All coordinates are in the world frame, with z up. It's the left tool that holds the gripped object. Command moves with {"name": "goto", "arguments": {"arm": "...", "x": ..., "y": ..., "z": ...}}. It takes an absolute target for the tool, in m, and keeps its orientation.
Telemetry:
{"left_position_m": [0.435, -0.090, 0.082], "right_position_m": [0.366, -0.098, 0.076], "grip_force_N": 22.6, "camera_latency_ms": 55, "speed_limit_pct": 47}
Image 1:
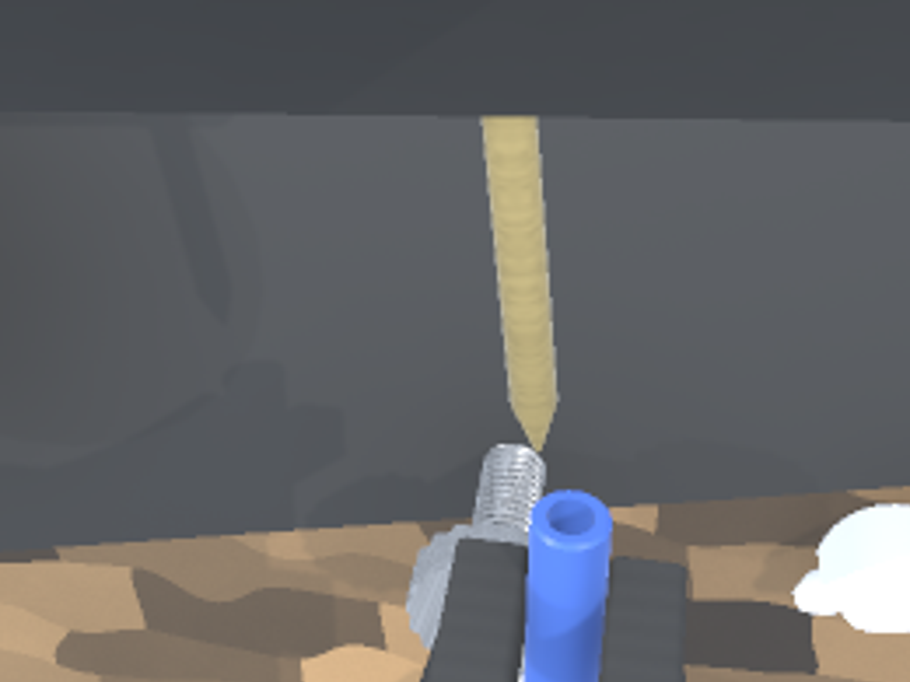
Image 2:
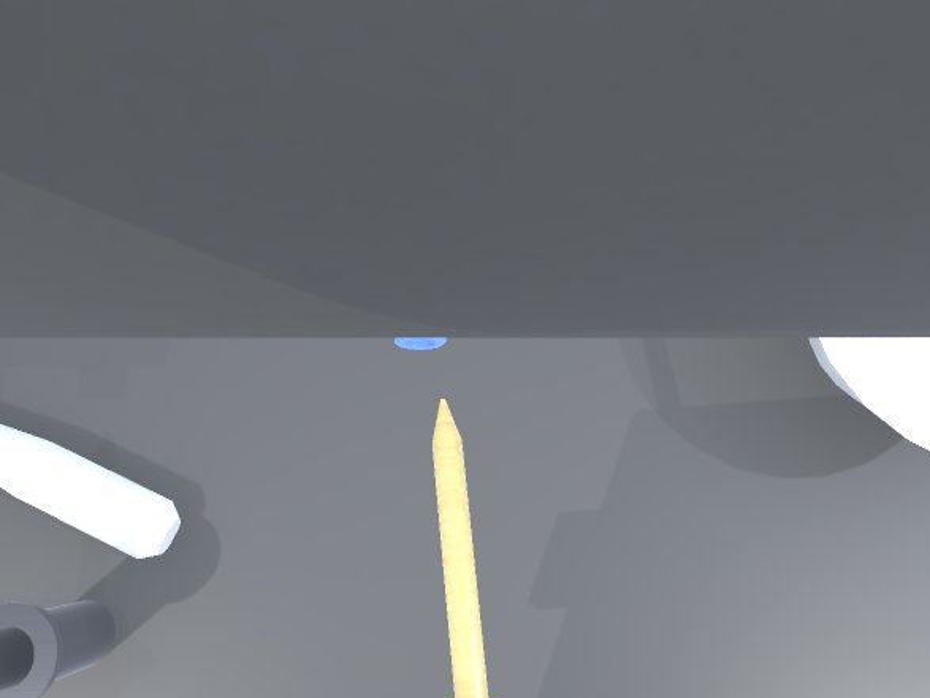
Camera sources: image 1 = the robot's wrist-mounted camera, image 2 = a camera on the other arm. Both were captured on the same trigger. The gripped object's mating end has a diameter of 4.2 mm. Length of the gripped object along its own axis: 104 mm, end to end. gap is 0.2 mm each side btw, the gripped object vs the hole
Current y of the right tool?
-0.098

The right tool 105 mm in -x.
{"name": "goto", "arguments": {"arm": "right", "x": 0.261, "y": -0.098, "z": 0.076}}

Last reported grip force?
22.6 N
